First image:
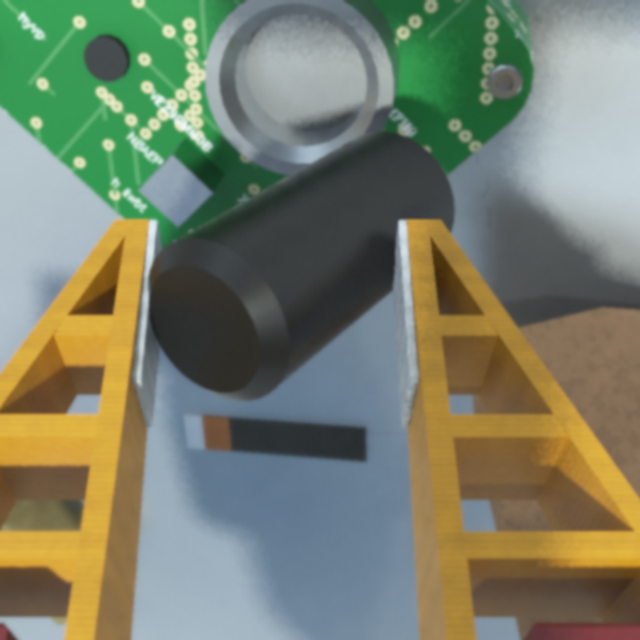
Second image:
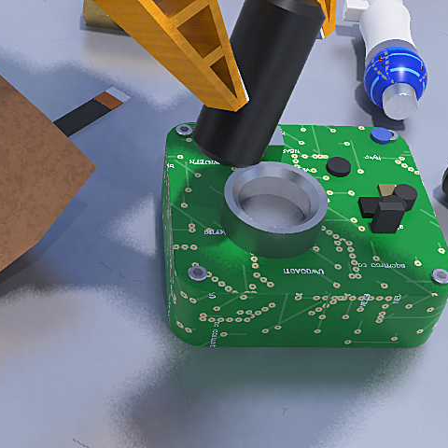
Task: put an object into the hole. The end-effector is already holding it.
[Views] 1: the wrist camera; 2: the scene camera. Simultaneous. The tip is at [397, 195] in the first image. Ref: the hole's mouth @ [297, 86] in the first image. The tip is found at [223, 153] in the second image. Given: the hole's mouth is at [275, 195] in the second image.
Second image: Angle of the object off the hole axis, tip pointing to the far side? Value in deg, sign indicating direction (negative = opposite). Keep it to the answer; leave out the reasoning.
-20
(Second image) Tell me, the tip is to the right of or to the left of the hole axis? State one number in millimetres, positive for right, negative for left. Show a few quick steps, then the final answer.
Tip at [223, 153], hole at [275, 195]
Gap along the axis ≈ 19.4 mm
Pushed straight in, it lands at [214, 211]
Its miss has a component of 57.4 px left
Scale that way ≈ 3.9 px/mm
Offset = 57.4 / 3.9 = 14.7 mm
So: -14.7
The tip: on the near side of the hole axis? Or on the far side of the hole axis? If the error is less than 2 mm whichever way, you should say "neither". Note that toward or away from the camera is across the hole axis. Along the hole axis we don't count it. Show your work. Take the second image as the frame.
The second image: tip at [223, 153], hole at [275, 195]
The first image: tip at [397, 195], hole at [297, 86]
Let g be the gap along the axis, d the offset away from the second image's camera, and s the offset to the right in the second image
s ≈ -14.7 mm
In the second image it looks 7.1 mm out along the axis: 0.74 g + 0.67 d + 0.03 s = 7.1
In the first image it looks 4.8 mm out along the axis: 0.34 g + 0.83 d - 0.44 s = 4.8
Solving: g = 19.1 mm, d = -9.8 mm
So: near side
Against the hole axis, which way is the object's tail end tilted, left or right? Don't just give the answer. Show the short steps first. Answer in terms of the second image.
Tip at [223, 153]
30 mm back along its center line: [273, 35]
If it were straight, that would be at [240, 45]
The difference has a component of 29.7 px right
At about 4.64 px/mm, that's 29.7 / 4.64 = 6.4 mm
Its tail end leans asin(6.4 / 30) = 12° that way, so its tip points left
So: right
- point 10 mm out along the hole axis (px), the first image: [284, 109]
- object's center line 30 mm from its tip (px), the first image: [260, 290]
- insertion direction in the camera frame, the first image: [0.18, -0.50, 0.85]
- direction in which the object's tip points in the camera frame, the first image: [0.55, -0.42, 0.72]
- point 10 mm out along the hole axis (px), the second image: [282, 167]
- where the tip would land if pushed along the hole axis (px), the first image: [410, 141]
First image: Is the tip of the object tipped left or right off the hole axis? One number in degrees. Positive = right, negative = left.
22
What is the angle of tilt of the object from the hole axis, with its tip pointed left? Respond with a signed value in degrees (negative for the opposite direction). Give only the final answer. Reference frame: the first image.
-22
